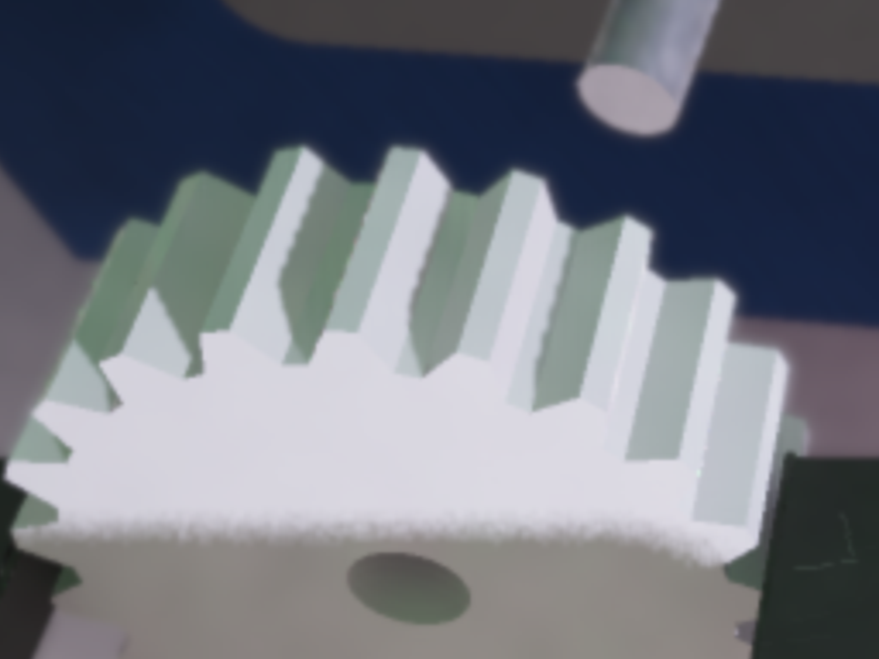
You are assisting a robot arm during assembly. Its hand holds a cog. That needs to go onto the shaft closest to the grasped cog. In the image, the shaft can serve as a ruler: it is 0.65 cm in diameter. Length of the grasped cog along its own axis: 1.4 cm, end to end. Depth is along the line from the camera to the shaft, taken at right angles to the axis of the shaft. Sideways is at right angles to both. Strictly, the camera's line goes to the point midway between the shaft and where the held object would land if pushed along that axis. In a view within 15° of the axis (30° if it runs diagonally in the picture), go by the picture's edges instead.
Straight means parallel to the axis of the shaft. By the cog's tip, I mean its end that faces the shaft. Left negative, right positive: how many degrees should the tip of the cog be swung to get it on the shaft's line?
3°

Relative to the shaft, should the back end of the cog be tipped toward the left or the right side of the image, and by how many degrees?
Toward the left side, 3 degrees

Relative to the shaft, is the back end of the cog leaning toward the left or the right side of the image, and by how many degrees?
Toward the right side, 3 degrees

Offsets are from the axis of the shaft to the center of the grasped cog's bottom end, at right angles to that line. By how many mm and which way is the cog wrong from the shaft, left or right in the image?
3 mm left

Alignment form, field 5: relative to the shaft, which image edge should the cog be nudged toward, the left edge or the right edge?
Right edge

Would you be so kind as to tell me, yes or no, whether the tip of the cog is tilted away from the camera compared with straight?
Yes
